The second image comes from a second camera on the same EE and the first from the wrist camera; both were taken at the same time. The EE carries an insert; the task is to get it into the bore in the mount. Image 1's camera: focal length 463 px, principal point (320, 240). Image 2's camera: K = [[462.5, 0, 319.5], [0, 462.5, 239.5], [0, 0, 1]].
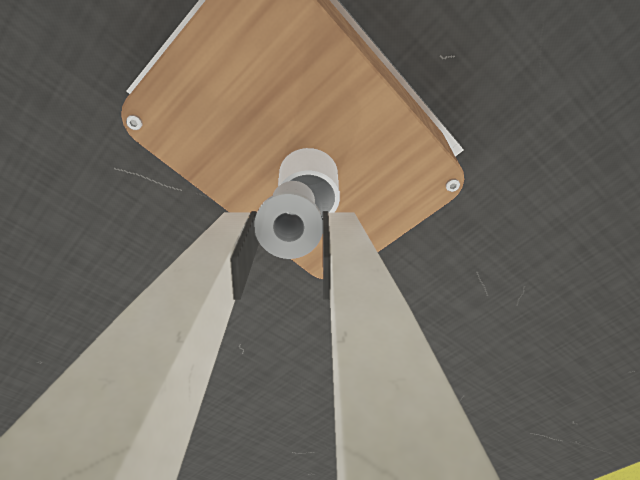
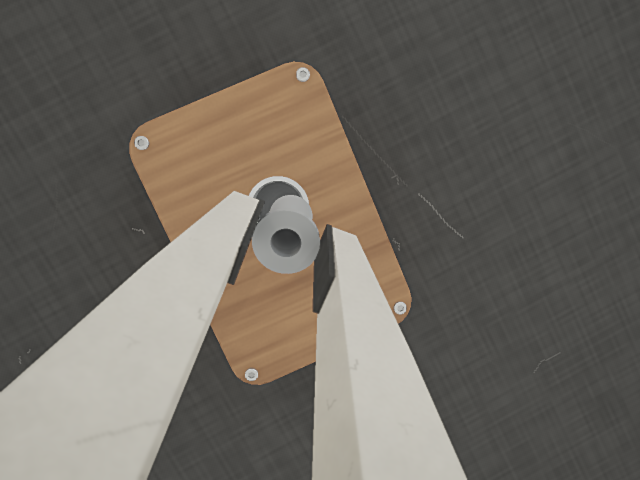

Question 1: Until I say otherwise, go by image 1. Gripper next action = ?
Swing the insert's tail end 16 degrees away from the camera, pivoting on its tip. Move the insert 4.3 mm right. Then slide it straight in.
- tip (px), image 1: (293, 202)
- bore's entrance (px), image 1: (308, 198)
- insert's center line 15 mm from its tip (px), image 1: (290, 219)
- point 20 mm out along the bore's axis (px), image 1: (307, 240)
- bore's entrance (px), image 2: (278, 207)
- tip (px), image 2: (290, 215)
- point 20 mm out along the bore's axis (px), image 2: (277, 210)
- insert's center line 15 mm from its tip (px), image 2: (287, 234)
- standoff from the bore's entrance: 3.1 mm
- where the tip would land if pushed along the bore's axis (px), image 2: (290, 215)
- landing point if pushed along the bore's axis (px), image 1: (293, 196)
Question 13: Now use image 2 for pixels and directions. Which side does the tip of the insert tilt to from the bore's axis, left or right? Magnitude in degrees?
5 degrees right
